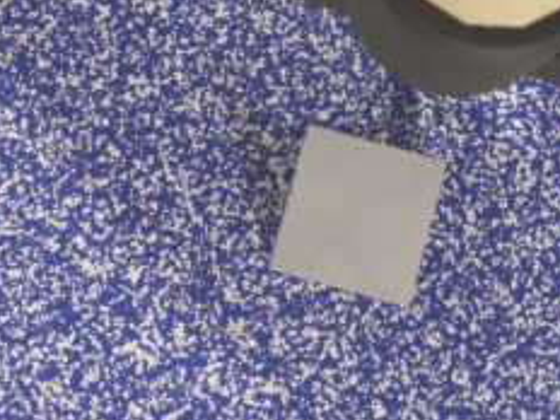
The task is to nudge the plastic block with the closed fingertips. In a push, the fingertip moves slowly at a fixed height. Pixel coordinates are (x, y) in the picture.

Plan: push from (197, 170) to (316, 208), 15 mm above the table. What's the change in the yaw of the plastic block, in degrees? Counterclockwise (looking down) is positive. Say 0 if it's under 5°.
0
